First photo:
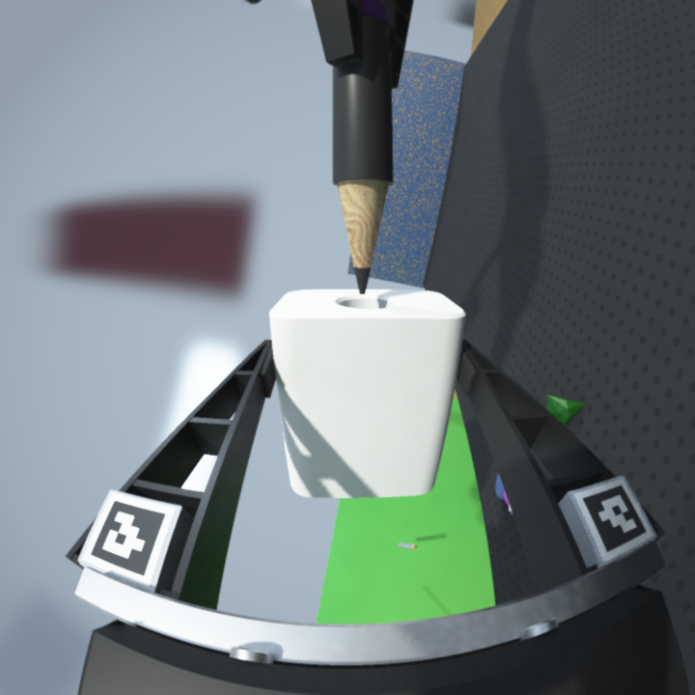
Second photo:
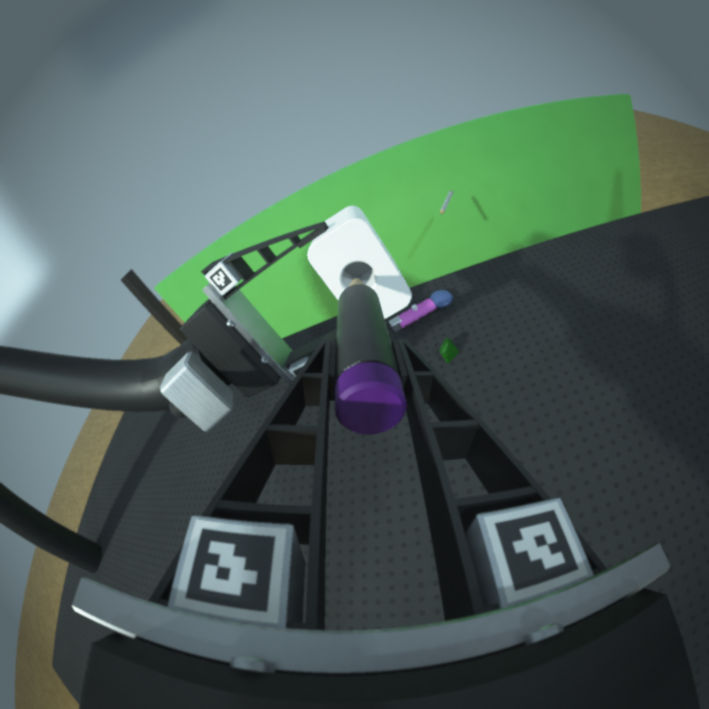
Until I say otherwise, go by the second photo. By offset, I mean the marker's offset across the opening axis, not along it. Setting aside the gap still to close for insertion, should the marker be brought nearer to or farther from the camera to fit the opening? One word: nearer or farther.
farther

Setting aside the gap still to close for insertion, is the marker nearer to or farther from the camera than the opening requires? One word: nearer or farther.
nearer

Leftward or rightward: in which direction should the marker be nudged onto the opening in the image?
Rightward
